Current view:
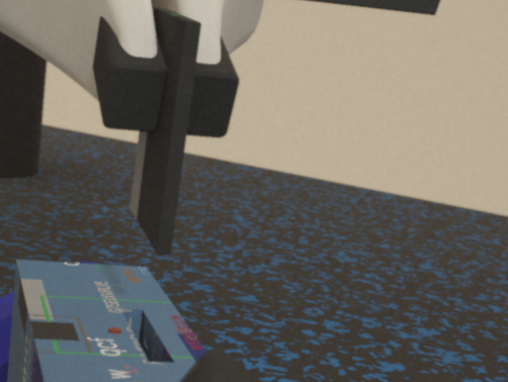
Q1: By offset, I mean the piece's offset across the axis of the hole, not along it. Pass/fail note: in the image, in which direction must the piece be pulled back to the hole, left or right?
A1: Right
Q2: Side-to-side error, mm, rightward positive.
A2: -1.1 mm
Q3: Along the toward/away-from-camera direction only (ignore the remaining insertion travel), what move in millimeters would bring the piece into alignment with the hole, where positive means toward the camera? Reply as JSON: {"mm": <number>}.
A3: {"mm": 5.7}
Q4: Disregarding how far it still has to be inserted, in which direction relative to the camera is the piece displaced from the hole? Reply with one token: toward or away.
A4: away
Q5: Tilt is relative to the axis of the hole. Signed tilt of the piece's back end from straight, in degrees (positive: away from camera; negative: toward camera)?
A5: -4°
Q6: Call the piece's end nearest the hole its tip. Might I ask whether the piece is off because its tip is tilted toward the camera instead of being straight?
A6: No
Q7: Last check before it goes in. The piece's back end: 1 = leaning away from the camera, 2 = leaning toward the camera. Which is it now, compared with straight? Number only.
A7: 2
